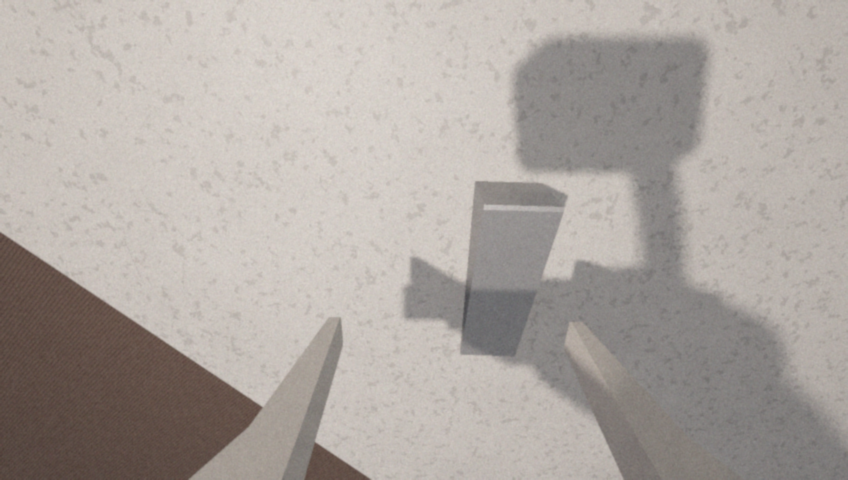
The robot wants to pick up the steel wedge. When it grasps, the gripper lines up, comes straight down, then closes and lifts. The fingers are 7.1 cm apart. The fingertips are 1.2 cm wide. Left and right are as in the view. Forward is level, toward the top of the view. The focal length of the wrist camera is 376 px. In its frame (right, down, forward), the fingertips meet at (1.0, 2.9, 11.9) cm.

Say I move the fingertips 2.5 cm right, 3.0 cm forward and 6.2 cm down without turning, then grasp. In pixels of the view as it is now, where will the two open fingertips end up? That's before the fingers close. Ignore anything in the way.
(424, 182) and (589, 185)

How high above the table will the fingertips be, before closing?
0.6 cm

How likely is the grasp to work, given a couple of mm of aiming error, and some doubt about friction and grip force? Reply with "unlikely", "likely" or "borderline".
likely

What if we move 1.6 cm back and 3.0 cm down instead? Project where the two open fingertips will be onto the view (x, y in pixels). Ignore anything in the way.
(361, 312) and (535, 315)

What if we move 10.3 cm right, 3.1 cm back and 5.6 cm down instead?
(585, 308) and (731, 311)

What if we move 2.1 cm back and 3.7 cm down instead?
(364, 313) and (530, 316)

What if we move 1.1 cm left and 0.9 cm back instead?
(310, 351) and (528, 356)
